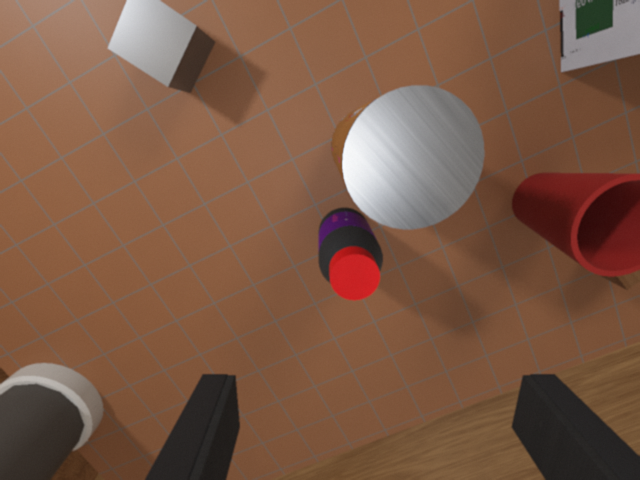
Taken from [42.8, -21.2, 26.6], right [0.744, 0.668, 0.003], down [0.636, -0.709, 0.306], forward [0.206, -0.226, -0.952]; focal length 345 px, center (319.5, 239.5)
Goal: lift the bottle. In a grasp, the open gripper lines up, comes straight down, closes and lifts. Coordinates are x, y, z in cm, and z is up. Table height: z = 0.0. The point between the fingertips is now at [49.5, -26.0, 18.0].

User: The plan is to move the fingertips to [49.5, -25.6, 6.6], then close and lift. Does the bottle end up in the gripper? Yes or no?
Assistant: Yes

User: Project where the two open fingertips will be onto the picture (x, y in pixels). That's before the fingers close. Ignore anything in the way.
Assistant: [283, 259] and [421, 260]

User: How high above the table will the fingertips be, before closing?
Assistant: 6.6 cm

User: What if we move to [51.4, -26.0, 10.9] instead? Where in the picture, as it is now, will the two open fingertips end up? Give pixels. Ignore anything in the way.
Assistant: [298, 318] and [464, 318]

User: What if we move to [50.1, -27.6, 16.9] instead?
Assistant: [232, 414] and [474, 414]
